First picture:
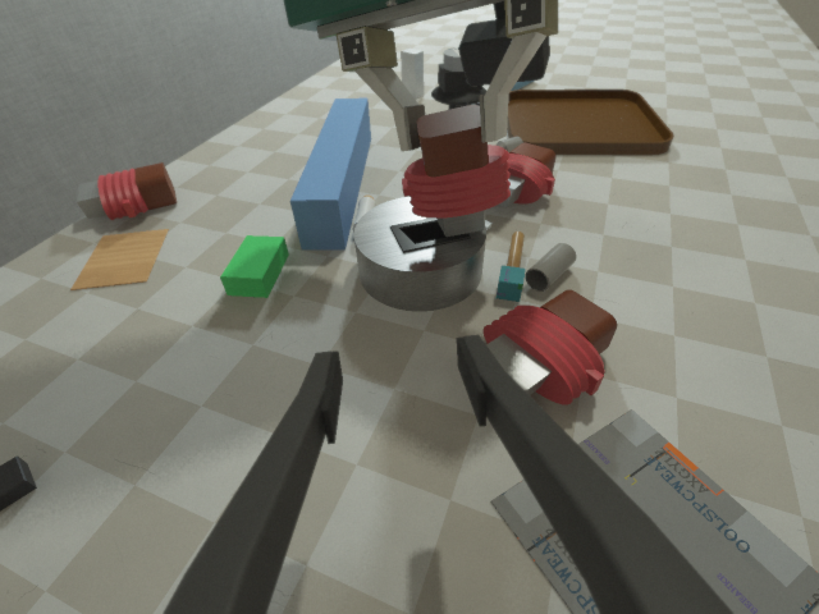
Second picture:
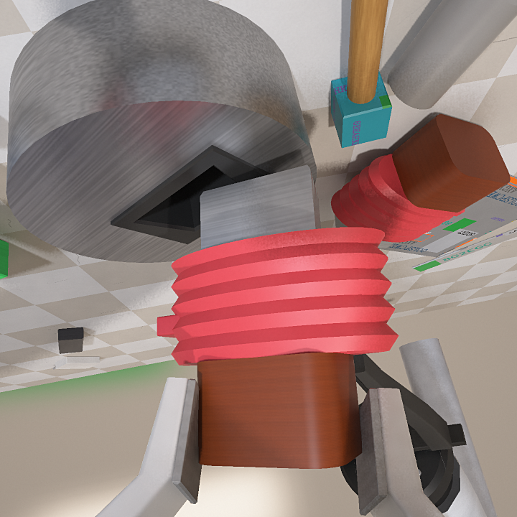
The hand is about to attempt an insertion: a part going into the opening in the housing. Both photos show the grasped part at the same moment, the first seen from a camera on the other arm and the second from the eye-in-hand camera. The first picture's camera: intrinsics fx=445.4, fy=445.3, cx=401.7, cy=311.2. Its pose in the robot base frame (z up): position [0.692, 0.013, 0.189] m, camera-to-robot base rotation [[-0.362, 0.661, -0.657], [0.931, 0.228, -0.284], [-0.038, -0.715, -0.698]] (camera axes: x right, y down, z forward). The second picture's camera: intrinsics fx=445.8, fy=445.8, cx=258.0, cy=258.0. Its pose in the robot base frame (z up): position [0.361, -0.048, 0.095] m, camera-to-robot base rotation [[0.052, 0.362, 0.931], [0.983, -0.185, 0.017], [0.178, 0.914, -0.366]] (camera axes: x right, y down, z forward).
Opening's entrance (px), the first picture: (429, 230)
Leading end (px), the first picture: (463, 225)
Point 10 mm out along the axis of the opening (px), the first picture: (429, 216)
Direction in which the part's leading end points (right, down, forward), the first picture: [0.20, 0.66, 0.72]
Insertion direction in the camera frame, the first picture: [0.04, 0.71, 0.70]
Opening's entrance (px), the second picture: (198, 205)
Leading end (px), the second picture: (265, 190)
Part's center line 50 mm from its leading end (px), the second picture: (277, 385)
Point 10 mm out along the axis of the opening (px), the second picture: (202, 237)
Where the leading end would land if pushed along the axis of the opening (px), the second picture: (263, 179)
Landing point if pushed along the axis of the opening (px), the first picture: (463, 229)

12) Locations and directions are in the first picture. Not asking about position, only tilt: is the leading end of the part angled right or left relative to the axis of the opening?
Right

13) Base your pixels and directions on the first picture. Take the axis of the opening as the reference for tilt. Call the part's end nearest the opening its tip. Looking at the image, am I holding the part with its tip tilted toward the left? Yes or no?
No

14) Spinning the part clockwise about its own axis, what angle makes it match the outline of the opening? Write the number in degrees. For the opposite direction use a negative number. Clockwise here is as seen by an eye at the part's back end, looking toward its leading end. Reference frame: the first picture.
-15

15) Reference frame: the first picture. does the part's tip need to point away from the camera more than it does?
no

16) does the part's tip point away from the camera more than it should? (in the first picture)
yes

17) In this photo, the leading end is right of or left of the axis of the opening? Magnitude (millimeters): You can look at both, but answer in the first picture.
Right, 20.5 mm

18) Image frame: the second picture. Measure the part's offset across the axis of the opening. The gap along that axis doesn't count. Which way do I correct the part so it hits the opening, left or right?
left

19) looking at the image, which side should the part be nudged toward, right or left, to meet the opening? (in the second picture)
left
